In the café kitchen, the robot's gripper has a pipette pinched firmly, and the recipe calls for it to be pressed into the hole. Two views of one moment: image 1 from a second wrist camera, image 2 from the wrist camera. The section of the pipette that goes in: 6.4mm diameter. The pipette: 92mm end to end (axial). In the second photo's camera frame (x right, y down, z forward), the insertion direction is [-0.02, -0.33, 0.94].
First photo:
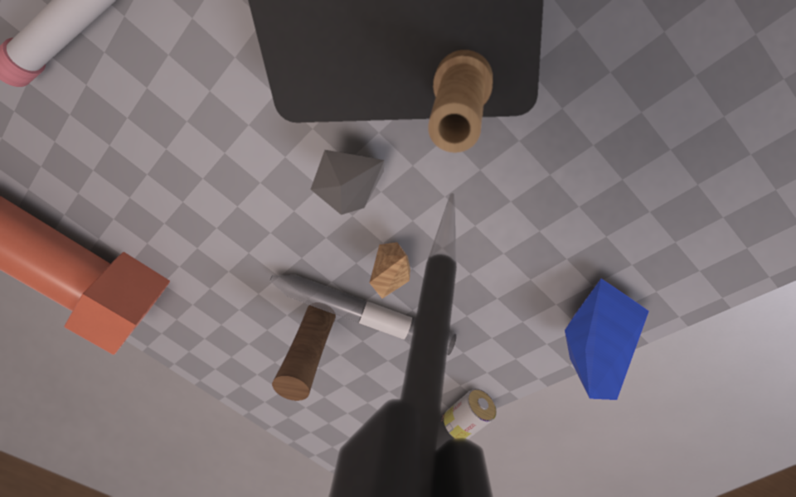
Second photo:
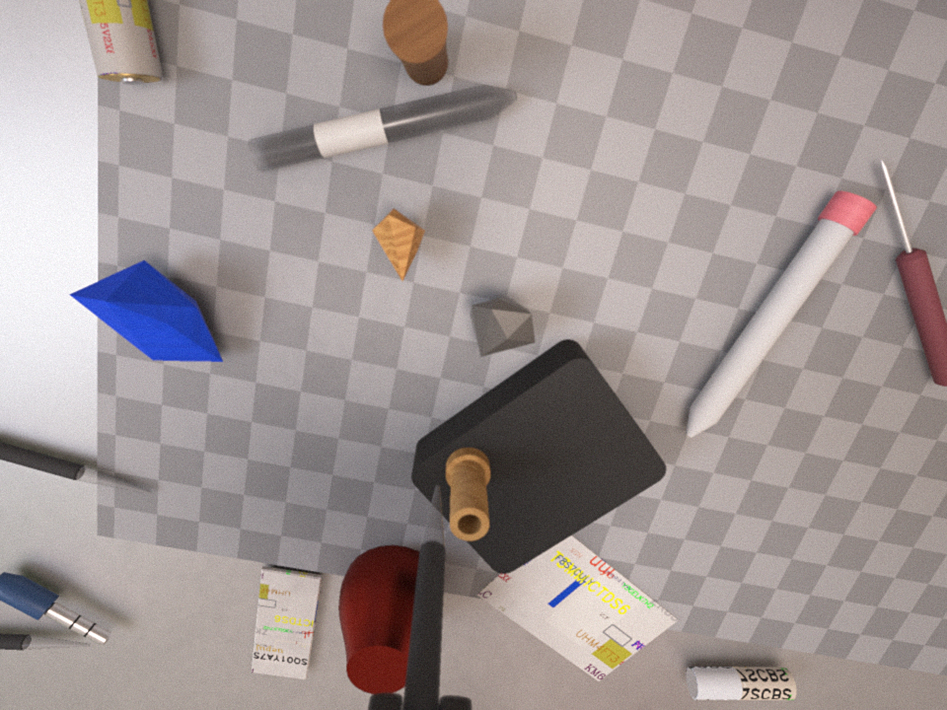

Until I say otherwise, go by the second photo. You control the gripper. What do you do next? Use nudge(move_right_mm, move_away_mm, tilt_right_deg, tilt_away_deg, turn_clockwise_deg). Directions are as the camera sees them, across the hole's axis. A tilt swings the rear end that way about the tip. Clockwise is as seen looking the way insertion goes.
nudge(10.3, 14.8, 0, 0, 0)
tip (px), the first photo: (452, 195)
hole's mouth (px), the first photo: (454, 128)
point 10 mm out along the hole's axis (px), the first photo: (450, 147)
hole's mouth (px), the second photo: (469, 524)
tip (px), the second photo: (437, 487)
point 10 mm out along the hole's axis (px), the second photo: (470, 545)
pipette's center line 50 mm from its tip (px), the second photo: (427, 613)
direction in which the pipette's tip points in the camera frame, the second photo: [-0.02, -0.33, 0.94]
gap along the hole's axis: 1.3 mm
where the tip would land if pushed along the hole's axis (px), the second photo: (437, 484)
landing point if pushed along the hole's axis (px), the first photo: (452, 192)
